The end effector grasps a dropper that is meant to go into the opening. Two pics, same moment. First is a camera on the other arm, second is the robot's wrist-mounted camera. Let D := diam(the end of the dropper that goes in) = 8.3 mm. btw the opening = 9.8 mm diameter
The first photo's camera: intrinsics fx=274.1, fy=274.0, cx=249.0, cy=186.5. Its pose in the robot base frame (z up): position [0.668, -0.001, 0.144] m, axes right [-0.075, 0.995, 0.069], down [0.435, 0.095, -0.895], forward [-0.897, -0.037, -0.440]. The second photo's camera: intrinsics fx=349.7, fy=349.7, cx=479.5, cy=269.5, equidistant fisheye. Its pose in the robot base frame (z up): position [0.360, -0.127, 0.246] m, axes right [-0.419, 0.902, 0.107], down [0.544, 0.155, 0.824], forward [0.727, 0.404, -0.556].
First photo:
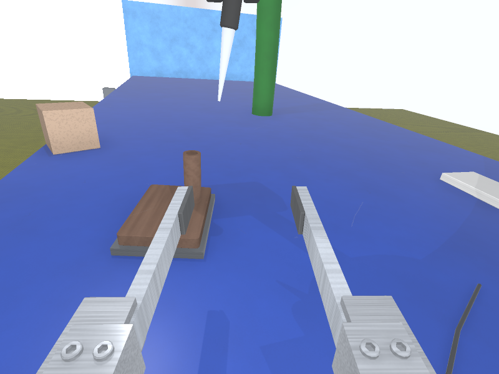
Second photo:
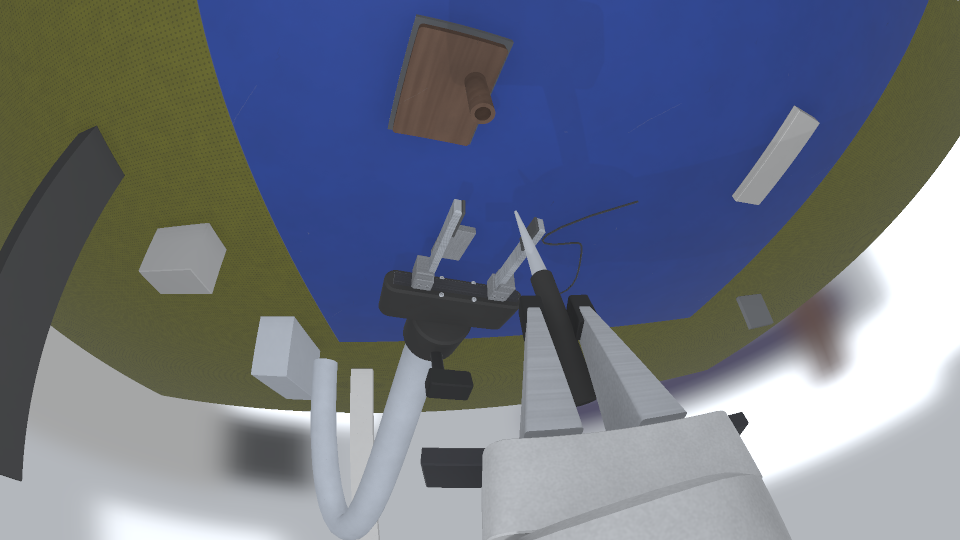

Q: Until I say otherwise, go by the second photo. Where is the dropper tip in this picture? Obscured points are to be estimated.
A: (515, 211)

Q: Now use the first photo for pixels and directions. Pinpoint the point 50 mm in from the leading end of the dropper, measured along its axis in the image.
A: (230, 17)

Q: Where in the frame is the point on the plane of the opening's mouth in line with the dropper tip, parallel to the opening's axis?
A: (217, 167)

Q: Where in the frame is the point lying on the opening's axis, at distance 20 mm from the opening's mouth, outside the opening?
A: (191, 129)

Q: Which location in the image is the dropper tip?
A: (219, 101)

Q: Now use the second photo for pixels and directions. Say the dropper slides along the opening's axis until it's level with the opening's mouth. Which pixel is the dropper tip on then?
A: (502, 158)

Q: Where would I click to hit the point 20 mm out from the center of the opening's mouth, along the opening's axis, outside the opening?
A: (486, 131)

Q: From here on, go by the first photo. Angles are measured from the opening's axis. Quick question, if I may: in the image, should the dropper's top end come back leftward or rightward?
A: It should come back 6.8° leftward.

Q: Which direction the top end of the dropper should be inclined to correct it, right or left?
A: It should be inclined to the left.

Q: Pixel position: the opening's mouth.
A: (191, 153)

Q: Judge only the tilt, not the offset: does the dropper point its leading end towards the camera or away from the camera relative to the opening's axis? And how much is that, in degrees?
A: Towards, 1.1 deg

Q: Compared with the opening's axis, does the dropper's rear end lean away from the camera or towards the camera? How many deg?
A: Away, 1.1 deg

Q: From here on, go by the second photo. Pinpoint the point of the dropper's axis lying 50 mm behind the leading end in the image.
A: (544, 285)

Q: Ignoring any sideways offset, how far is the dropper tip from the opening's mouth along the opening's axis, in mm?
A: 49 mm

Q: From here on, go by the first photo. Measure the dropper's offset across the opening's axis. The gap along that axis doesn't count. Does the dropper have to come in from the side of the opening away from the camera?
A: No

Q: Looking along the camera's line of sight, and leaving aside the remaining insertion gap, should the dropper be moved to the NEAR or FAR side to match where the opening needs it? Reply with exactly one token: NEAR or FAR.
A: FAR

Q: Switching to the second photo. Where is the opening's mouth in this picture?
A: (482, 113)

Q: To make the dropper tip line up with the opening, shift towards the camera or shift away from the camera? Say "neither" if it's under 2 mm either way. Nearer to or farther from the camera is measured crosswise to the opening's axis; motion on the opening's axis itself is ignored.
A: Towards

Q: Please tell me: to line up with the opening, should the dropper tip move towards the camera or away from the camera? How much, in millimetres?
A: Towards, 38 mm
